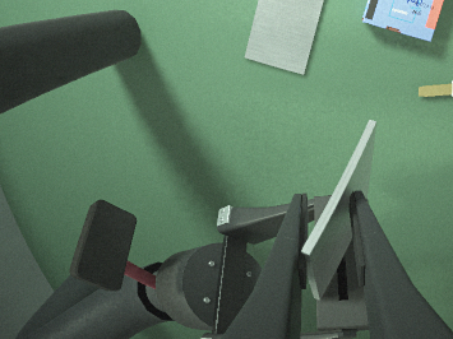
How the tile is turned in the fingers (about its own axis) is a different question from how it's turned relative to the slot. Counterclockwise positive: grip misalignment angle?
-26°
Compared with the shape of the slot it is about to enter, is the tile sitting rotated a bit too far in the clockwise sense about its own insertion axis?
Yes
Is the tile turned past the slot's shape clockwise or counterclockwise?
clockwise
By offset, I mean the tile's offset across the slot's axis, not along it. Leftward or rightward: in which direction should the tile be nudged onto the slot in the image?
Leftward
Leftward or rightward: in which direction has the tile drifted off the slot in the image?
Rightward
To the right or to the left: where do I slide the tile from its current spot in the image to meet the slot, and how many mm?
To the left, 1 mm
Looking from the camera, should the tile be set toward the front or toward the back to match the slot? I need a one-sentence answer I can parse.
It should be set toward the back.
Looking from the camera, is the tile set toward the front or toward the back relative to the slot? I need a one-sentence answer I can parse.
It is set toward the front.
